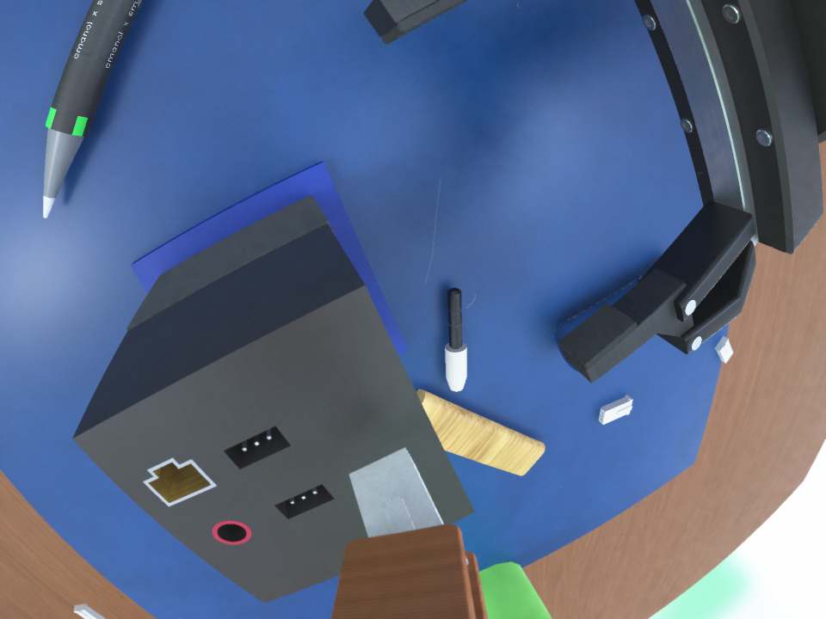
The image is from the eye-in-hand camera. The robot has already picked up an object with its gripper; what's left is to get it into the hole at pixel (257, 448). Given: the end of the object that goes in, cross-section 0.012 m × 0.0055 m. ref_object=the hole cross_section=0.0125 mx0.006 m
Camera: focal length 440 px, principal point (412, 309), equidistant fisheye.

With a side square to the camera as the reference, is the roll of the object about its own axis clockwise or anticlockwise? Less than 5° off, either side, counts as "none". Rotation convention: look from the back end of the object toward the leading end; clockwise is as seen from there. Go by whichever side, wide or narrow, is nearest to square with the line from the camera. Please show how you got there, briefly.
Across its leading end, its midline runs from (354, 481) to (409, 454)
Square to the camera, that would run from (353, 478) to (410, 457)
So it's rolled about 8° anticlockwise
=> Anticlockwise
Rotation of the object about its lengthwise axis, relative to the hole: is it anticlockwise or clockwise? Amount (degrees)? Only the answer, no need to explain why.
Clockwise, 1°
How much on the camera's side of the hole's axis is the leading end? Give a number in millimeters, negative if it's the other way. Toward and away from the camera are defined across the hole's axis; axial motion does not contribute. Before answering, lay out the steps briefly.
Leading end at (382, 468), hole at (257, 448)
Gap along the axis ≈ 8.5 mm
Pushed straight in, it lands at (371, 441)
Its miss has a component of 13.3 px further from the camera
Scale that way ≈ 3.67 px/mm
Offset = 13.3 / 3.67 = 3.6 mm
=> -3.6
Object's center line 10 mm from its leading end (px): (396, 505)
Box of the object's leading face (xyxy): [348, 446, 414, 488]
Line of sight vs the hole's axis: 41°
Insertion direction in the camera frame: [-0.31, -0.39, 0.87]
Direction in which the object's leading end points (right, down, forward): [-0.31, -0.39, 0.87]
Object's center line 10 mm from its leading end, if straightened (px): (396, 505)
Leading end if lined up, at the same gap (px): (258, 477)
